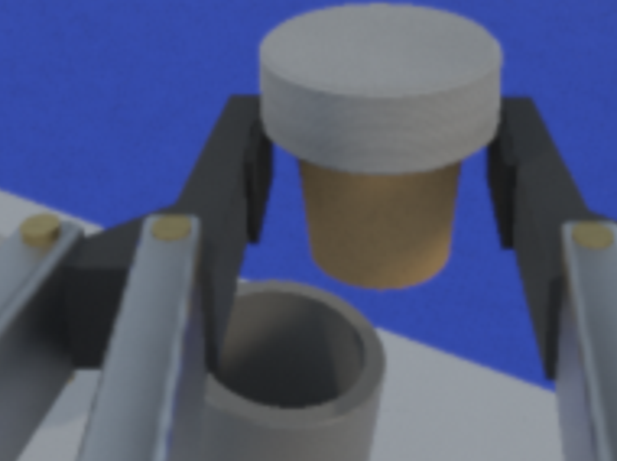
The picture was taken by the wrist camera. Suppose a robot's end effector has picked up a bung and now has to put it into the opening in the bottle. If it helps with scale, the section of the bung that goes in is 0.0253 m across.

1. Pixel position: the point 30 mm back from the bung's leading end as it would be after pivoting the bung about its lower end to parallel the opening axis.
[409, 74]
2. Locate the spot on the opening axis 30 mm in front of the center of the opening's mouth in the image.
[307, 173]
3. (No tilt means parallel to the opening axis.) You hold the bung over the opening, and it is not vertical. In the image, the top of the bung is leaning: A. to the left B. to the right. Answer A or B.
A
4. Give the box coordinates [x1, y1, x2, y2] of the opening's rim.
[198, 291, 365, 408]
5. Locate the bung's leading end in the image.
[379, 247]
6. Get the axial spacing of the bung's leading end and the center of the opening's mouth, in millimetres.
13.7 mm
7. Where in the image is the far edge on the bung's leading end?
[382, 211]
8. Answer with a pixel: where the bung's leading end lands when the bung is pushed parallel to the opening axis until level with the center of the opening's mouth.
[366, 319]
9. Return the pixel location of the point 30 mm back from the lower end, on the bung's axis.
[379, 70]
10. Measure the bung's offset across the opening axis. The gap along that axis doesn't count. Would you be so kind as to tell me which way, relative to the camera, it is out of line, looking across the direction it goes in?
Away from the camera
